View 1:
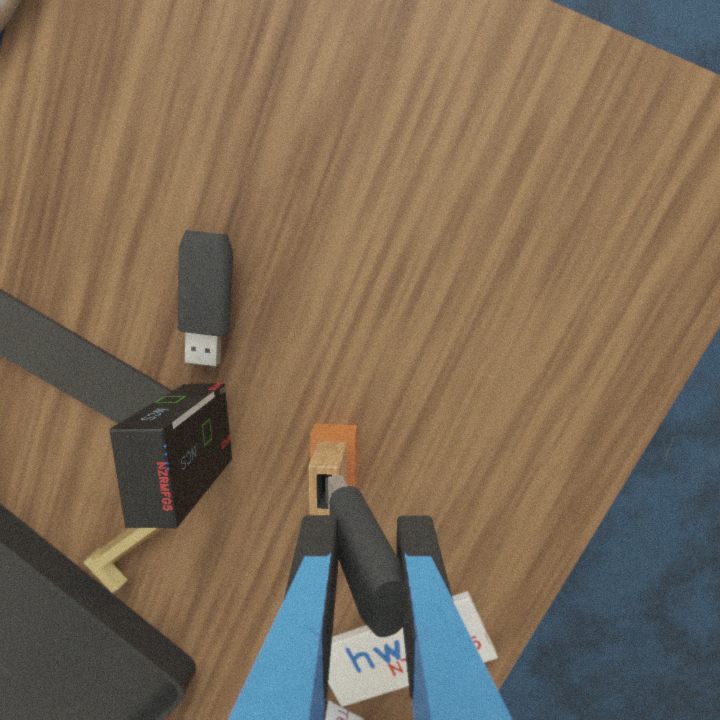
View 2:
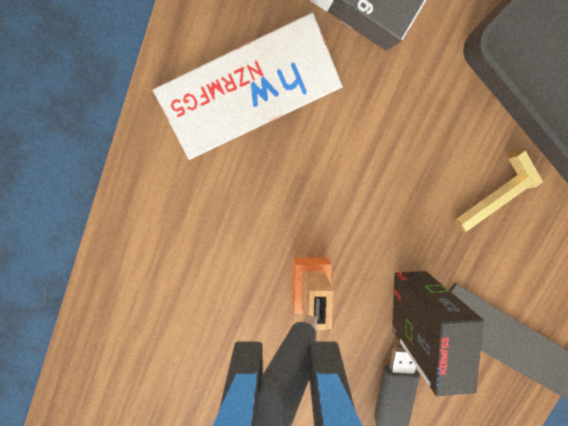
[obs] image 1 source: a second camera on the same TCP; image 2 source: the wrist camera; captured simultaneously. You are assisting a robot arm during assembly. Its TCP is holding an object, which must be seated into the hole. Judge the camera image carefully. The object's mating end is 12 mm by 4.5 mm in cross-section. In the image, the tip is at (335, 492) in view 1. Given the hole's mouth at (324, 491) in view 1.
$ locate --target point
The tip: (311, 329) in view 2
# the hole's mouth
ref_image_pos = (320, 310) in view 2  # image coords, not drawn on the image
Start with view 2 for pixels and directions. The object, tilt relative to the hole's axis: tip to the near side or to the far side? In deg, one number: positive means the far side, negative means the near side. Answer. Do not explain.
9

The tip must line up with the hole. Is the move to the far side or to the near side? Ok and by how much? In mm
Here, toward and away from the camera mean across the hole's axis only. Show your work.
View 2: tip at (311, 329), hole at (320, 310)
View 1: tip at (335, 492), hole at (324, 491)
Let g be the gap along the axis, d the offset away from view 2's camera, and s the offset to the right in view 2
s ≈ -5.5 mm
In view 2 it looks 5.8 mm out along the axis: 0.49 g + 0.87 d + 0.03 s = 5.8
In view 1 it looks -0.7 mm out along the axis: 0.51 g - 0.73 d + 0.46 s = -0.7
Solving: g = 7.4 mm, d = 2.7 mm
=> near side, 2.7 mm

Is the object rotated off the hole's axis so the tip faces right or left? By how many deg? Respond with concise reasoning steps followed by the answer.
Tip at (311, 329)
30 mm back along its center line: (289, 374)
If it were straight, that would be at (324, 381)
The difference has a component of 32.3 px left
At about 3.18 px/mm, that's 32.3 / 3.18 = 10.2 mm
Its tail end leans asin(10.2 / 30) = 20° that way, so its tip points right
=> right, 20 degrees

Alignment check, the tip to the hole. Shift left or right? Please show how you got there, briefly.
Tip at (311, 329), hole at (320, 310)
Gap along the axis ≈ 7.5 mm
Pushed straight in, it lands at (308, 319)
Its miss has a component of 13.4 px left
Scale that way ≈ 2.42 px/mm
Offset = 13.4 / 2.42 = 5.5 mm
=> right
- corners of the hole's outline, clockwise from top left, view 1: (316, 473), (332, 474), (332, 509), (316, 508)
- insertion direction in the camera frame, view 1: [0.06, -0.21, 0.97]
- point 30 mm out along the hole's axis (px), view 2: (334, 354)
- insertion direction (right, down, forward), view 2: [-0.06, -0.22, 0.97]
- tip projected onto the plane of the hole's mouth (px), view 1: (338, 481)
